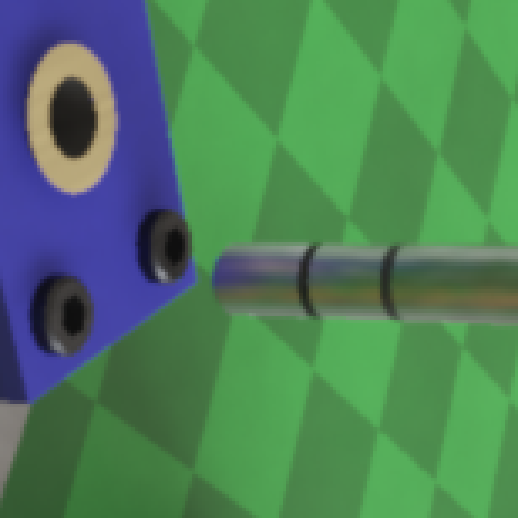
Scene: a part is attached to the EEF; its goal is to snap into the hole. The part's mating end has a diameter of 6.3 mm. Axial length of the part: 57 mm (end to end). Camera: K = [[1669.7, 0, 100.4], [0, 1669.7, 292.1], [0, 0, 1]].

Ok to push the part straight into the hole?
Not yet. Move the part 13.7 mm up in the image and 16.9 mm closer to the camera. Then slide it straight in.
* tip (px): [224, 278]
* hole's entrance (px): [73, 118]
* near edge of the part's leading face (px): [211, 279]
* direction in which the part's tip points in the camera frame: [-0.82, -0.02, 0.57]
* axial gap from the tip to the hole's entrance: 4.2 mm
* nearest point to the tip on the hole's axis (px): [115, 116]
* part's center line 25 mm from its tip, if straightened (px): [494, 284]
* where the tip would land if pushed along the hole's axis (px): [184, 277]
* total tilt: 0°
